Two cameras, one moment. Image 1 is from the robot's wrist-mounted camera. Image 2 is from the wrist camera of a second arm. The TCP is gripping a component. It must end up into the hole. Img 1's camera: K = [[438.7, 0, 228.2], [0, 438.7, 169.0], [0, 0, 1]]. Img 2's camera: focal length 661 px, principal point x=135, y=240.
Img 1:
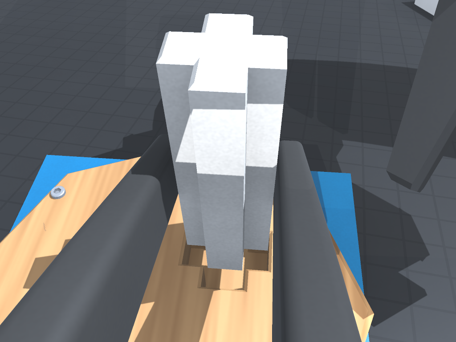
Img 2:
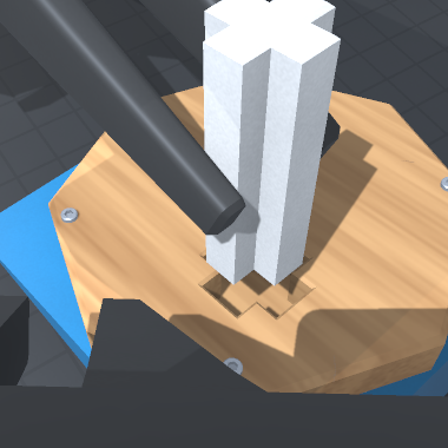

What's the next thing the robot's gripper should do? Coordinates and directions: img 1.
It's lined up and straight, so slide it straight in.

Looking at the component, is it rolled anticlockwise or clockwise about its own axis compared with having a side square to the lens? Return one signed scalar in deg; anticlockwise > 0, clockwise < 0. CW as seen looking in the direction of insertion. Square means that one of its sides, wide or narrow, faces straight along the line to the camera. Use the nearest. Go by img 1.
-7
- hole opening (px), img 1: x=226, y=247
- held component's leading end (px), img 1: x=228, y=235
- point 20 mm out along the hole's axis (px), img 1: x=225, y=211
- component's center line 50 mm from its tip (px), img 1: x=225, y=112
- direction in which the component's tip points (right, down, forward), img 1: [0.02, 0.64, 0.77]
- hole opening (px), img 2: x=256, y=270
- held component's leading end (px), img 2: x=253, y=249
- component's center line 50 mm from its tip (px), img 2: x=264, y=93
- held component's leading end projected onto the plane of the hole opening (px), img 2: x=251, y=270
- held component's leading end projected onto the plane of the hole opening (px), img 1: x=229, y=249
